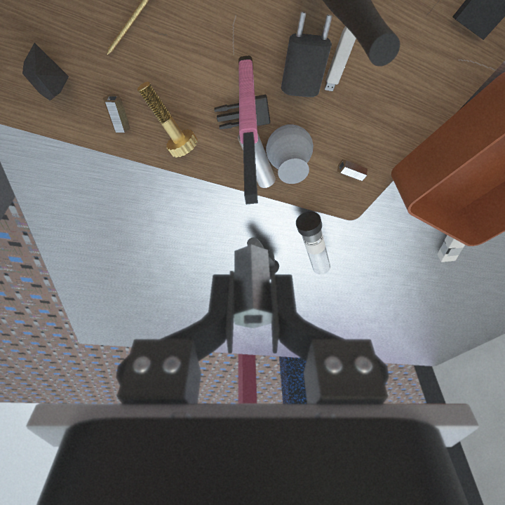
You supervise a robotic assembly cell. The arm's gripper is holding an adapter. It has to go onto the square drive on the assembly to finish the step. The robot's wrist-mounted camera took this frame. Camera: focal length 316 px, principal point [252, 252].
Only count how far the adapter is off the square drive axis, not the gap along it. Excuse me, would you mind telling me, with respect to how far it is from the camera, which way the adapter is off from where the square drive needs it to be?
Too near the camera
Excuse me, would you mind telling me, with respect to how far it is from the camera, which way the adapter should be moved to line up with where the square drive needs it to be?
Farther from the camera
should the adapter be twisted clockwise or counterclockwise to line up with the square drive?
counterclockwise
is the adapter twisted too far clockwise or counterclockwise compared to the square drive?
clockwise
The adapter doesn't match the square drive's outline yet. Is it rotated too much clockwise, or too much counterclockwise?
It's rotated too much clockwise.
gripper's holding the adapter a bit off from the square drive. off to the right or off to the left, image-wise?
to the left
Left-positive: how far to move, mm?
-1.0 mm
